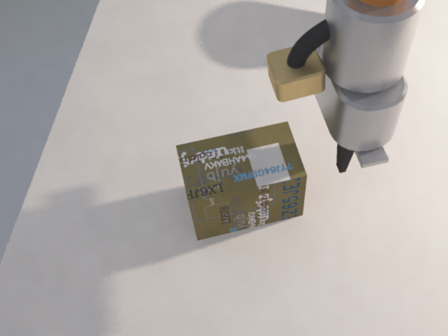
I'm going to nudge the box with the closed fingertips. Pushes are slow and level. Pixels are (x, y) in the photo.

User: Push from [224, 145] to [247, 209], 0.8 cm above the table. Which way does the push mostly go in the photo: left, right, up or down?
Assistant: down

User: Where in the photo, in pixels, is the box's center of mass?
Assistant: [241, 181]

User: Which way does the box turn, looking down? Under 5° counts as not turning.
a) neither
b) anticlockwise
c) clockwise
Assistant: a
